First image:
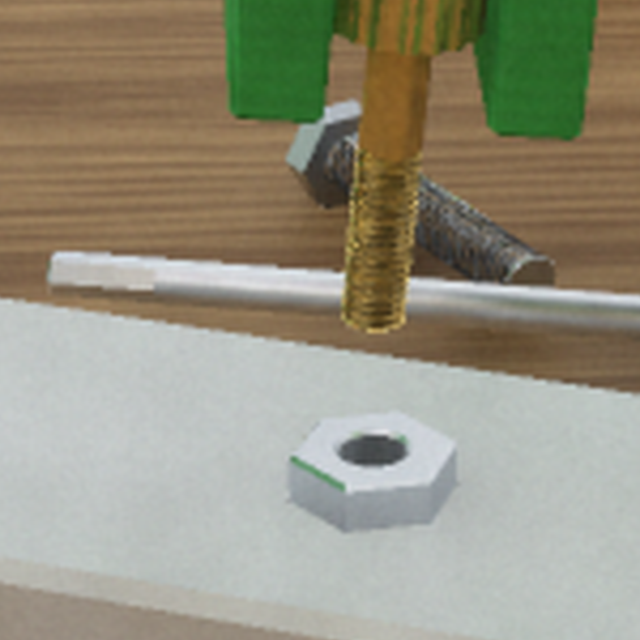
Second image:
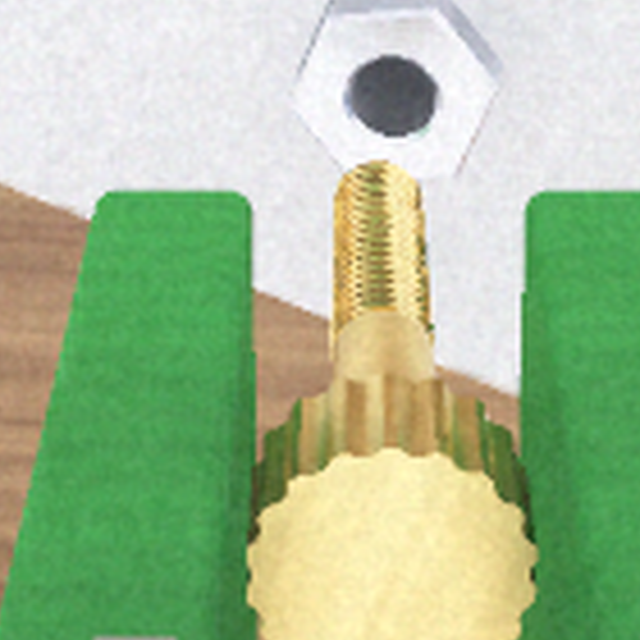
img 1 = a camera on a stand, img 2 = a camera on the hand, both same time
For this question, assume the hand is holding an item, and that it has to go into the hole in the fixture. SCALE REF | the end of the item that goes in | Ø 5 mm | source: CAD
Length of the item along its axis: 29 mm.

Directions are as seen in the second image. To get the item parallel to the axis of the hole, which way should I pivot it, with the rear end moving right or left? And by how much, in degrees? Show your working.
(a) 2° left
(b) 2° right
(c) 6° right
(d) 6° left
Tip at [377, 197]
20 mm back along its center line: [386, 430]
If it were straight, that would be at [341, 430]
The difference has a component of 43.8 px right
At about 22.25 px/mm, that's 43.8 / 22.25 = 2.0 mm
Its rear end leans asin(2.0 / 20) = 6° that way, so its tip points left
Answer: d
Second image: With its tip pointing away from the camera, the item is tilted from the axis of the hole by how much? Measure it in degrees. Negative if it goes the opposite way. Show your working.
Tip at [377, 197]
20 mm back along its center line: [386, 430]
If it were straight, that would be at [341, 430]
The difference has a component of 6.4 px towards the camera
At about 18.98 px/mm, that's 6.4 / 18.98 = 0.3 mm
Its rear end leans asin(0.3 / 20) = 1° that way, so its tip points away from the camera
Answer: 1
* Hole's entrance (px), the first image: [373, 447]
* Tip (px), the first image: [372, 319]
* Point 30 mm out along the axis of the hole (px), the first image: [370, 87]
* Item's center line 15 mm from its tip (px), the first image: [390, 137]
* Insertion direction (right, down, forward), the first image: [0.00, 0.93, 0.36]
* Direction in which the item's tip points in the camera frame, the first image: [-0.10, 0.93, 0.35]
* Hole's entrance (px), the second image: [392, 100]
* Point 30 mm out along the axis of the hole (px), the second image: [344, 413]
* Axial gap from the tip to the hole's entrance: 11.0 mm
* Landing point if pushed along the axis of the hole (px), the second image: [392, 102]
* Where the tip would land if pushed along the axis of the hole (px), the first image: [373, 448]
